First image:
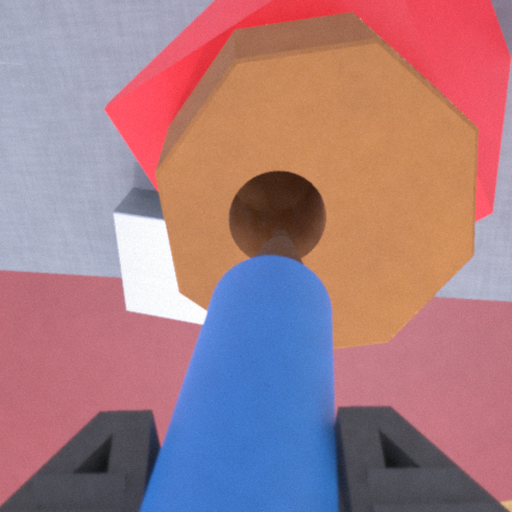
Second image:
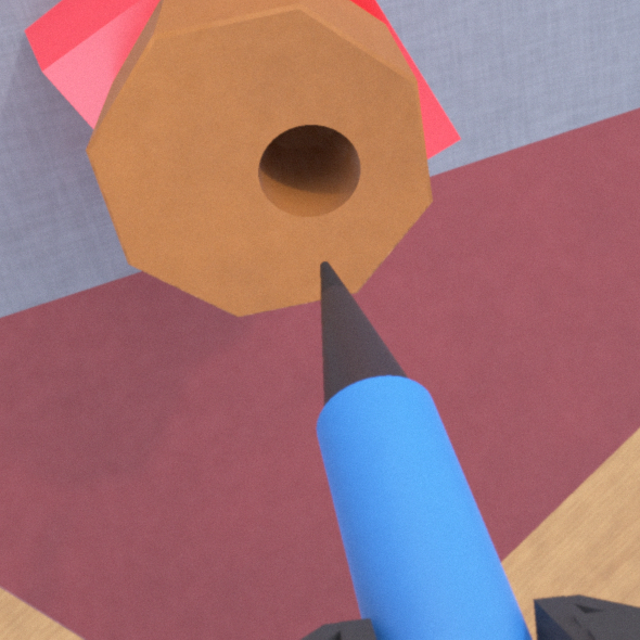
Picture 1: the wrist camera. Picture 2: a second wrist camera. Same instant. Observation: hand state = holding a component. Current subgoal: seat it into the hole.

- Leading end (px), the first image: [282, 233]
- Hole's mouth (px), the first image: [277, 219]
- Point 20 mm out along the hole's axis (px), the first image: [282, 257]
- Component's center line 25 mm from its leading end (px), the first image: [274, 284]
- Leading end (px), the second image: [324, 265]
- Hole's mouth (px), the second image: [309, 172]
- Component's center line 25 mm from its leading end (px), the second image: [357, 363]
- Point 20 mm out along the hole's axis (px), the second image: [318, 222]
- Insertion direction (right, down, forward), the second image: [-0.07, -0.50, 0.86]
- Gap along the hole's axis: 24.2 mm
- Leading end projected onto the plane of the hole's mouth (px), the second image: [313, 199]
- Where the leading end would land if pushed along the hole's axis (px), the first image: [276, 189]
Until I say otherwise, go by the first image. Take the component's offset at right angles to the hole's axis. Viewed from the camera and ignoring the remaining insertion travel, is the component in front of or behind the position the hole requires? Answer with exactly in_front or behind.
in_front
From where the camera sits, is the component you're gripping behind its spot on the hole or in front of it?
In front
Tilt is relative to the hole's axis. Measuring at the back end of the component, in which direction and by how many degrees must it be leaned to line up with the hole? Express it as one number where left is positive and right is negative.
-5°
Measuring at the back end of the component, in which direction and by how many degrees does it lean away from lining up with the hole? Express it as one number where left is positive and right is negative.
+5°
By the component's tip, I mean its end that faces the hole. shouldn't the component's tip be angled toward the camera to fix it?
yes
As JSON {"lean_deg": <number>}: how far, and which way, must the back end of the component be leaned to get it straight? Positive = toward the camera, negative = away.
{"lean_deg": -5}
